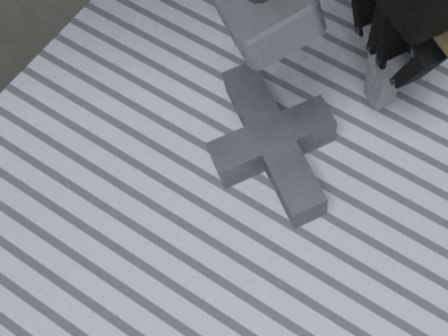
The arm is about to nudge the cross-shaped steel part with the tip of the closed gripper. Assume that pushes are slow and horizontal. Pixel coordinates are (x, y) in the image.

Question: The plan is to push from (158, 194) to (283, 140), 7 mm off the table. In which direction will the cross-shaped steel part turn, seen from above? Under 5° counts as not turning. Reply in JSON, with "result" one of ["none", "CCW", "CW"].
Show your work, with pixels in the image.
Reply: In the image, it goes mostly right.
The center of mass is at (273, 141).
The push's line passes through the center of mass.
Pushing right, through the center of mass, slides it with almost no turn.
Answer: {"result": "none"}
